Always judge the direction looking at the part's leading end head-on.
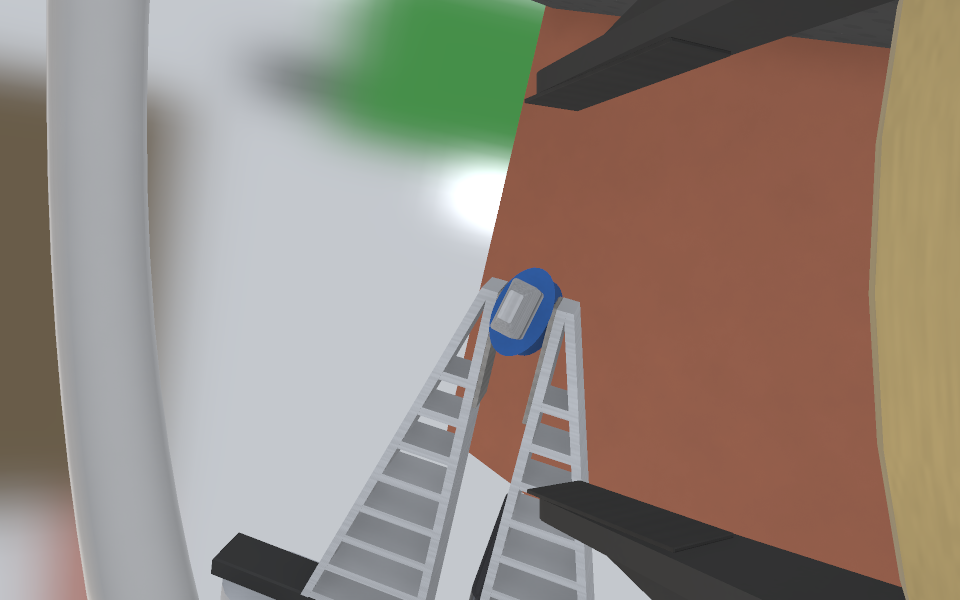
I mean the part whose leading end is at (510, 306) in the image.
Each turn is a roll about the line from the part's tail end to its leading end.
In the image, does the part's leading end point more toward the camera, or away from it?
Toward
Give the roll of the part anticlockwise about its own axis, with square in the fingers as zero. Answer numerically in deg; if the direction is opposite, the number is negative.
-10
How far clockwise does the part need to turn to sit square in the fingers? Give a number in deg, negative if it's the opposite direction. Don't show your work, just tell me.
-10
